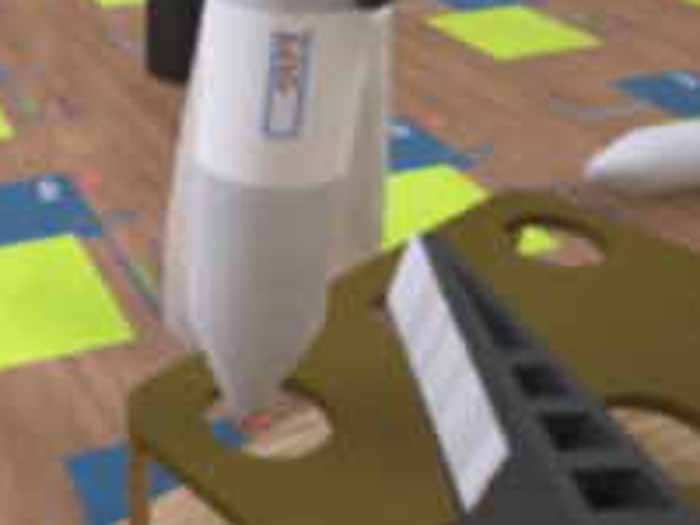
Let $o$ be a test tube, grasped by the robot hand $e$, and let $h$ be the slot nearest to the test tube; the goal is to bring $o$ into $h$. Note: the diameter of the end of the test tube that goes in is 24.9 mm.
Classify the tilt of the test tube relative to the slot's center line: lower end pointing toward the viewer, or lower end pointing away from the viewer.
Toward
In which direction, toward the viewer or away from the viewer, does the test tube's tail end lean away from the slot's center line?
Away
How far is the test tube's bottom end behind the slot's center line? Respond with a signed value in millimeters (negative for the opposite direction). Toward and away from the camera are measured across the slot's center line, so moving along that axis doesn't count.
-3
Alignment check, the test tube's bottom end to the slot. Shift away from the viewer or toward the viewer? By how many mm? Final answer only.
3 mm away
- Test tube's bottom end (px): [244, 406]
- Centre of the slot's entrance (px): [268, 412]
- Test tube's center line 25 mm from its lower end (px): [256, 299]
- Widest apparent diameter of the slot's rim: 130 px
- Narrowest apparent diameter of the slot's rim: 84 px
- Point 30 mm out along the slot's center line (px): [282, 289]
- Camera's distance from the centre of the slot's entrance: 19.3 cm
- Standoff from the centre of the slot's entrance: 4 mm
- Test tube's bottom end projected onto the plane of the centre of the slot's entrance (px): [243, 419]
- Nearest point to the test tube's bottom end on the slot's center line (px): [269, 399]
